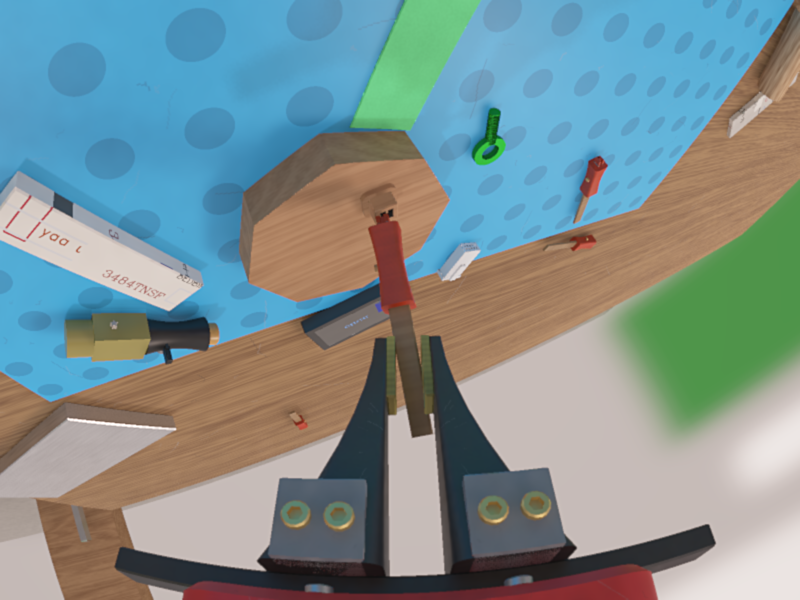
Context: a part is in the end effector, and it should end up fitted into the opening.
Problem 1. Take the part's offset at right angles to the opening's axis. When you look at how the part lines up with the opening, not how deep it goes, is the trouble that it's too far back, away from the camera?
No
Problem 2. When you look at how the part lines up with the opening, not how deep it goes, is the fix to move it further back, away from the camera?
Yes
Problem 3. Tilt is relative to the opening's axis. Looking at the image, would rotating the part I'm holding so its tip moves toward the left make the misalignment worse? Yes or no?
No
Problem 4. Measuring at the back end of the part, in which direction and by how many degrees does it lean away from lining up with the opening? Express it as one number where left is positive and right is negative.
+16°
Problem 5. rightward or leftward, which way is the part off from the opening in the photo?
leftward
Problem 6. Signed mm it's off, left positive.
1.7 mm
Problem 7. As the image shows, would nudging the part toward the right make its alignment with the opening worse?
No
